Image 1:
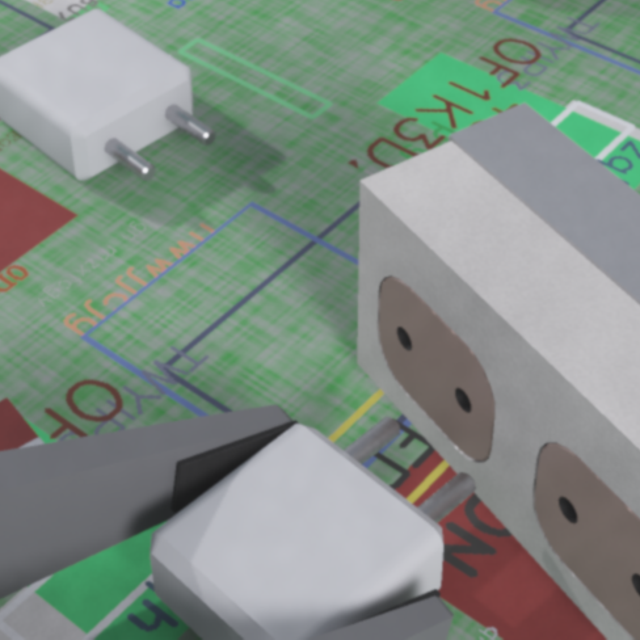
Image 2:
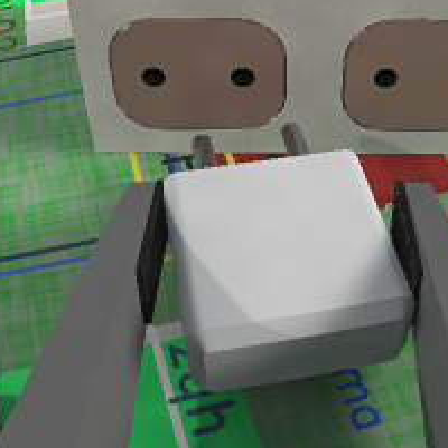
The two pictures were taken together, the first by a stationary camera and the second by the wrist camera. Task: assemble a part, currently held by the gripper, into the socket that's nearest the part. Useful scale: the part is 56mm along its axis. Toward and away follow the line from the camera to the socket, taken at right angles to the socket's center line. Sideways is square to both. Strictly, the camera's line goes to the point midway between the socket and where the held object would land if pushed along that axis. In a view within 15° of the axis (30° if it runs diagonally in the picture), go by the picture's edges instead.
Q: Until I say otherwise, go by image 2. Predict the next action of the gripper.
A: Swing the part's rear end 12 deg to the left, pivoting on its leading end. Shift the part 11.3 mm to the left and 8.1 mm nearer to the camera. Then guide it straight in.
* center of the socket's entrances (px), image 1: (433, 368)
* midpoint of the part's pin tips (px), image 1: (430, 452)
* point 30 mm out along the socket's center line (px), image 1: (301, 433)
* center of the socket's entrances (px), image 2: (197, 77)
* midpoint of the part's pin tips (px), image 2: (246, 134)
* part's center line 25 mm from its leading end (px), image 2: (268, 220)
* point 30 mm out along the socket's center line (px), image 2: (184, 176)
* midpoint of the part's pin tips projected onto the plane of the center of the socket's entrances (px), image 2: (247, 111)
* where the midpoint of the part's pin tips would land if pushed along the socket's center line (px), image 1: (462, 435)
